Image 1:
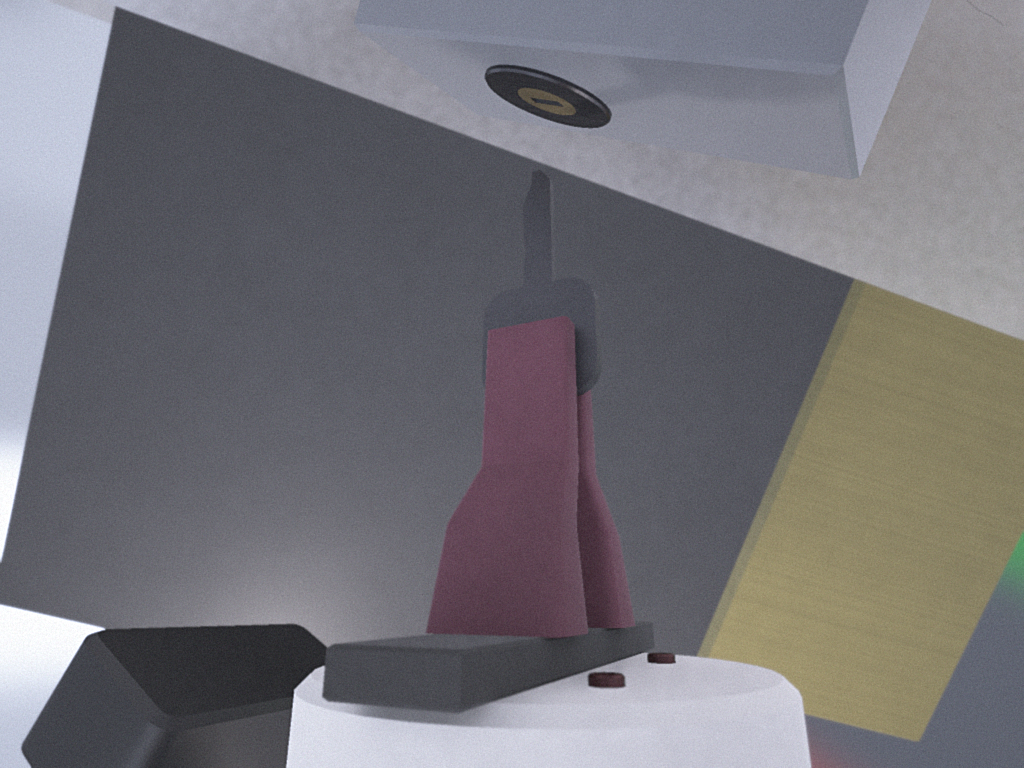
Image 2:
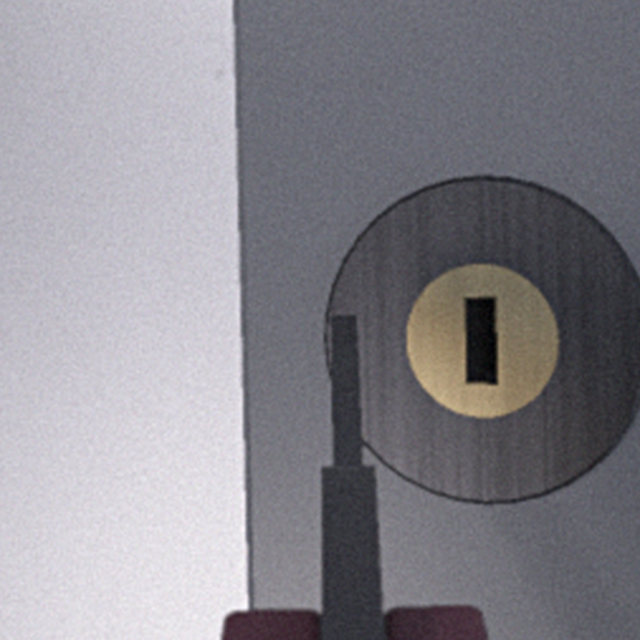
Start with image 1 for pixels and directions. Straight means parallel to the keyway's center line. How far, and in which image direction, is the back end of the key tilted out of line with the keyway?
15° to the right

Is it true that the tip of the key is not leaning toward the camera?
Yes

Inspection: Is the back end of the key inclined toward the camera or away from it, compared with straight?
The back end is inclined 30° toward the camera.

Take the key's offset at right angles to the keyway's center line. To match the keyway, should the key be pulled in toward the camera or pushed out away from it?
Pulled in

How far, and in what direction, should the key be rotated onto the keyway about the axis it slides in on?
4 degrees counterclockwise

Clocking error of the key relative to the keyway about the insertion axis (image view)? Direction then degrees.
CW 4 deg

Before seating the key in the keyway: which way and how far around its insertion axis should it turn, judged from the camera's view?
counterclockwise 4°

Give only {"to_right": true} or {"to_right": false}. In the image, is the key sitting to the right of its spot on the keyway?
{"to_right": true}
